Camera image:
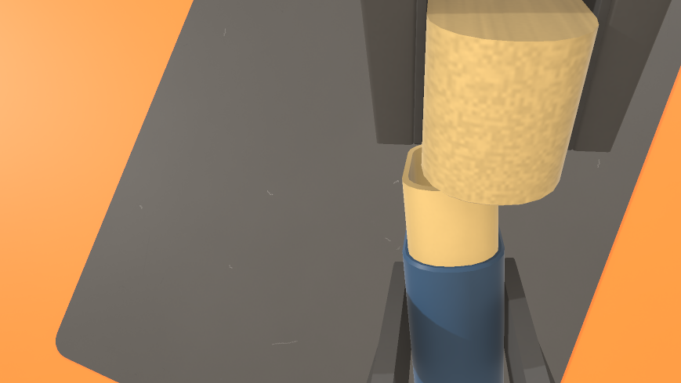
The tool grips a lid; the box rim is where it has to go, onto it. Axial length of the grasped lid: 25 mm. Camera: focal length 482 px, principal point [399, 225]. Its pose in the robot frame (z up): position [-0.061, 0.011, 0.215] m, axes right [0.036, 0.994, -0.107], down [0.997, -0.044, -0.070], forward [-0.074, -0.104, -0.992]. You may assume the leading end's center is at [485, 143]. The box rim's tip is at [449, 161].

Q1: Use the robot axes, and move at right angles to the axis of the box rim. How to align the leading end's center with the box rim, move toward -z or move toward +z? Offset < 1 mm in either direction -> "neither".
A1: -z

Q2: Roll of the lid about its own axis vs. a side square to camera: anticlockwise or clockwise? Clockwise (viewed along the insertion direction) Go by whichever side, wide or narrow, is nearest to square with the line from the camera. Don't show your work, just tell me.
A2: anticlockwise

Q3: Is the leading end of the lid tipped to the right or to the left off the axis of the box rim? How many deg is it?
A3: left, 6°

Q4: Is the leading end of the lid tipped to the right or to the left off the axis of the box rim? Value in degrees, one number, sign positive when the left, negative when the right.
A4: 6

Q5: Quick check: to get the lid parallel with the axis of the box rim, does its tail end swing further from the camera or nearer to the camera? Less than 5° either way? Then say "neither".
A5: further

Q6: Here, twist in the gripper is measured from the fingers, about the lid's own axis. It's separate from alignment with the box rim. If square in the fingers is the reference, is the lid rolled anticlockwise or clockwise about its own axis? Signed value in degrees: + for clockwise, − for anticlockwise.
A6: 0

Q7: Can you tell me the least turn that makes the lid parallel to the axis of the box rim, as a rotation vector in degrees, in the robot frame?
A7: [3, -14, 5]

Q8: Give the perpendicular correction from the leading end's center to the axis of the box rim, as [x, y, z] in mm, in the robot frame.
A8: [-3.3, -6.9, -6.0]

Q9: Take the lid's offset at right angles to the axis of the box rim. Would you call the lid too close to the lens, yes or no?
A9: Yes

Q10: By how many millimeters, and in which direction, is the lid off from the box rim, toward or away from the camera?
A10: 6.6 mm toward the camera

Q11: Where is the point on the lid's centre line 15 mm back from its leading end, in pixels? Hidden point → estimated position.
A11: [496, 64]

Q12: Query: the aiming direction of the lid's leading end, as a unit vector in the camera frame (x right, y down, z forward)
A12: [0.00, 0.78, 0.63]

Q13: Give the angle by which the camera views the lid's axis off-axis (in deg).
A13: 61°

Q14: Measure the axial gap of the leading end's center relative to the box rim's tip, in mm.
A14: 5.2 mm

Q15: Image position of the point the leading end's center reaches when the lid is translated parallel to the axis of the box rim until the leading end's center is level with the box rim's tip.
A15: [486, 170]

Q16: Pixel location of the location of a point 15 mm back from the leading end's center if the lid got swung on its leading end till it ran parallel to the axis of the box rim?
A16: [485, 59]
